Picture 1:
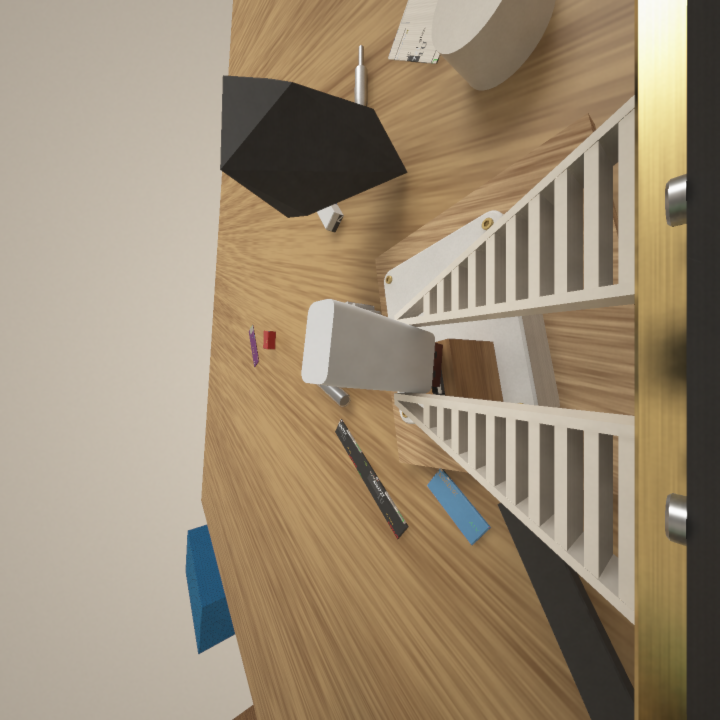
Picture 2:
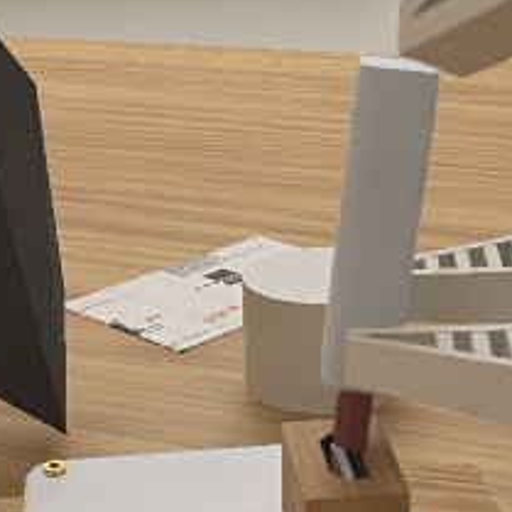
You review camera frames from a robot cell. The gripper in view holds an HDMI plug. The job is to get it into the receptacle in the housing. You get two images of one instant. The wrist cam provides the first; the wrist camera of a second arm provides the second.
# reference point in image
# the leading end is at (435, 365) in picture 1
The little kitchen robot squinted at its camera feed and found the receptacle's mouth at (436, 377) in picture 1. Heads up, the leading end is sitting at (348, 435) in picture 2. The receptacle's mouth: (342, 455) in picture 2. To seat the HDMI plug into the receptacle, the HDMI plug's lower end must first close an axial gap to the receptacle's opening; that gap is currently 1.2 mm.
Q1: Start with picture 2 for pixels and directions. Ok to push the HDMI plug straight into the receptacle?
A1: No. Swing the HDMI plug's tail end 6 degrees left and 7 degrees closer to the camera, pivoting on its leading end. Roll it 10 degrees counterclockwise, as seen from its tail end. Move the HDMI plug 1 mm left and 4 mm closer to the camera. Then guide it straight in.
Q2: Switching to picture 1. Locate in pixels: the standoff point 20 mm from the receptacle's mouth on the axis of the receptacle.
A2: (393, 379)
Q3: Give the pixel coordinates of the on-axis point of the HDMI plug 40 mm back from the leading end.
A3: (346, 347)
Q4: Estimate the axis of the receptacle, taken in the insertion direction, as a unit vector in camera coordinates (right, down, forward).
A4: [0.79, 0.00, 0.61]
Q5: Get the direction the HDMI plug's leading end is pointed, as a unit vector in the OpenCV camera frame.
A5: [0.71, 0.12, 0.69]
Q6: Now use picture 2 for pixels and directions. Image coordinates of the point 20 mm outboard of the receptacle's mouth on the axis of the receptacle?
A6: (344, 317)
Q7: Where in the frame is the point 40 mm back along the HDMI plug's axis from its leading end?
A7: (388, 136)
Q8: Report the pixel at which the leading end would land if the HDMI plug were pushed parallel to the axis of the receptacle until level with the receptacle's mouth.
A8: (348, 443)
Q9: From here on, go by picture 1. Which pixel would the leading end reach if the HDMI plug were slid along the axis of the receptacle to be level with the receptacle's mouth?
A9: (438, 365)
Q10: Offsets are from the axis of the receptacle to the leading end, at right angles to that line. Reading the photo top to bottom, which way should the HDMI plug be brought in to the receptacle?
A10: Toward the bottom
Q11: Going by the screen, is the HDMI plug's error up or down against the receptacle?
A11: The error is up on the screen.
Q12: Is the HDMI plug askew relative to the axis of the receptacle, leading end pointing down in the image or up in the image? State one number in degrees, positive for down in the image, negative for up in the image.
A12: +7
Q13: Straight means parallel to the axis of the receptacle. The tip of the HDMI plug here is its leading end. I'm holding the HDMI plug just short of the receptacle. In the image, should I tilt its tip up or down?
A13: Up
